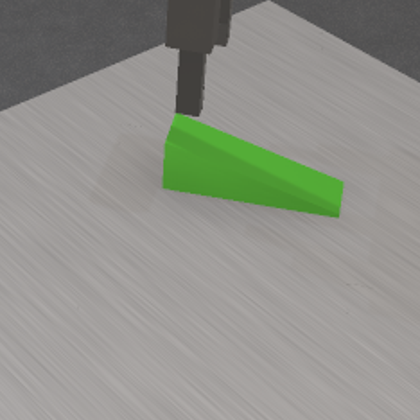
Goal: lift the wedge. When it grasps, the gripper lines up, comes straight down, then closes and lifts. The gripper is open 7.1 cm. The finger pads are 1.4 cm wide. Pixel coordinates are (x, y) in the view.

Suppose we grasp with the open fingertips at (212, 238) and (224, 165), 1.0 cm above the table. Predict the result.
A finger hits the wedge on the way in.
